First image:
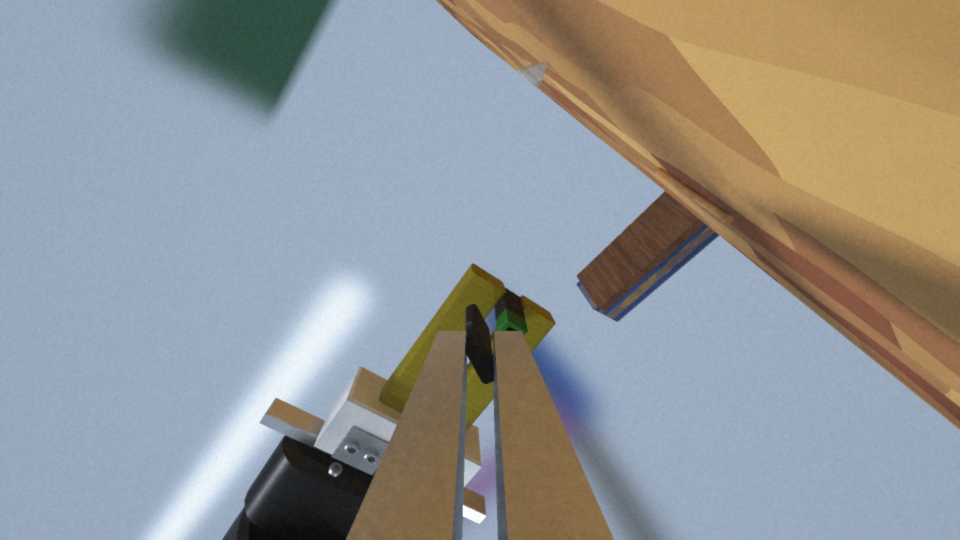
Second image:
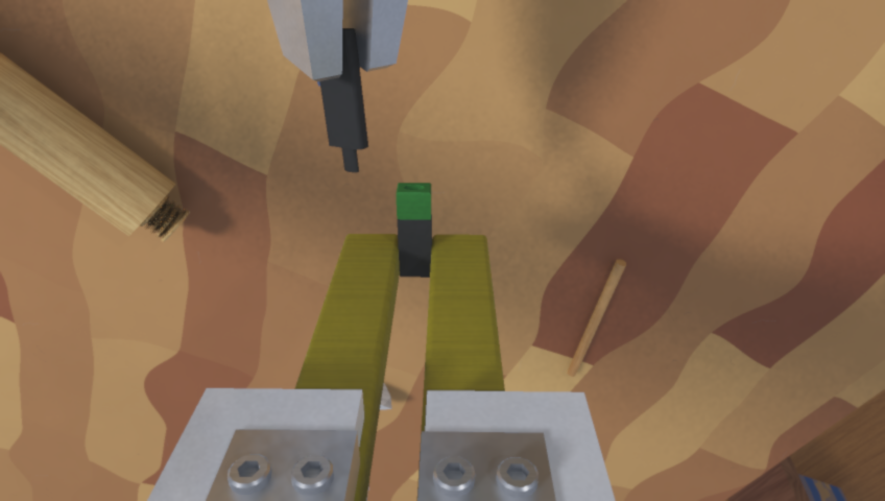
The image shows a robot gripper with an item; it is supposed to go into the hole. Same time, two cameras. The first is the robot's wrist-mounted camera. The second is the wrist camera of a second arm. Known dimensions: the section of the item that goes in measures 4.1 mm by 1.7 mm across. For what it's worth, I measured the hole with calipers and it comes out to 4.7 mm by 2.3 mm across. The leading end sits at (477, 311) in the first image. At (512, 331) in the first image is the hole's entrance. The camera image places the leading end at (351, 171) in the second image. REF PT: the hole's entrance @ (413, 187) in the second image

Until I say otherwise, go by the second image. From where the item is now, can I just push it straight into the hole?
Not yet. Swing the item's rear end 2° right and 7° toward the camera, pivoting on its leading end. Roll it 29° counterclockwise, as seen from its rear end. Shift the item 14 mm right and 3 mm toward the camera. Then push it straight in.
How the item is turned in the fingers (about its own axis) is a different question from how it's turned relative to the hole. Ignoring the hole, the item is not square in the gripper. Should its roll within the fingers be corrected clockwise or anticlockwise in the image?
Clockwise
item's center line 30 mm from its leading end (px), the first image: (480, 363)
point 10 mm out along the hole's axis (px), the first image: (515, 350)
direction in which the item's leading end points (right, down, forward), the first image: [-0.03, -0.28, 0.96]
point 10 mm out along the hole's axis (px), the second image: (412, 147)
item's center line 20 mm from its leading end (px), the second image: (340, 82)
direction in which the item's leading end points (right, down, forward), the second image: [0.05, 0.89, 0.45]
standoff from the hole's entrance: 3 mm
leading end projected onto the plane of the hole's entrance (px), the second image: (353, 184)
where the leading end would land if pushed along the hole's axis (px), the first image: (477, 306)
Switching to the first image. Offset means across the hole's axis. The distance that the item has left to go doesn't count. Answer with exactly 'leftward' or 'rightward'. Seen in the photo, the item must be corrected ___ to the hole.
rightward
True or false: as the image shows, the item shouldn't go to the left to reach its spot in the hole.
True
